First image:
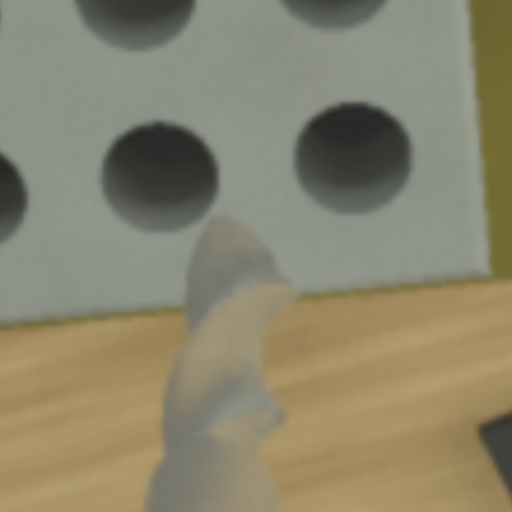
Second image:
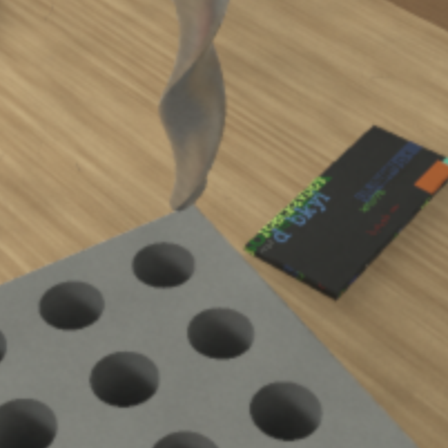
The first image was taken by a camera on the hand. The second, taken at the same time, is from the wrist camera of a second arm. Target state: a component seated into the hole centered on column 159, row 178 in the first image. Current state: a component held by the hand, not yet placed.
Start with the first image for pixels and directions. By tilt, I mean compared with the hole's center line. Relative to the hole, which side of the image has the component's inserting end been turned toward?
Right
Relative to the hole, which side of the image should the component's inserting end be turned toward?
Left
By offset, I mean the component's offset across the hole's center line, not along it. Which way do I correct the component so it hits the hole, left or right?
left
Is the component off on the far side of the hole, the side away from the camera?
No
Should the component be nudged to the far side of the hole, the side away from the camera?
Yes
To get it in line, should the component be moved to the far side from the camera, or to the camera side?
To the far side from the camera, 3.4 mm.
